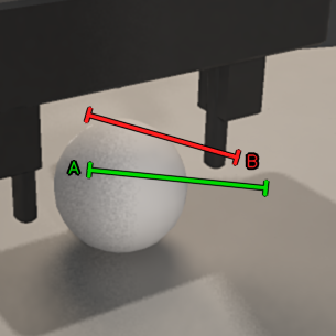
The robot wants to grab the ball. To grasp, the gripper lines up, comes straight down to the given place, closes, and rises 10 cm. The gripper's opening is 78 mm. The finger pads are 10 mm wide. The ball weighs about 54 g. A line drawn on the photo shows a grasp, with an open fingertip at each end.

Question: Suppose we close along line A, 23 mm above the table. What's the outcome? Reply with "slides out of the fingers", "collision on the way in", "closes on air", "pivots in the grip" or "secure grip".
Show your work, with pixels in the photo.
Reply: Open fingertips: (89, 170) and (265, 188)
Way in: a finger hits the ball at (85, 143).
Answer: collision on the way in
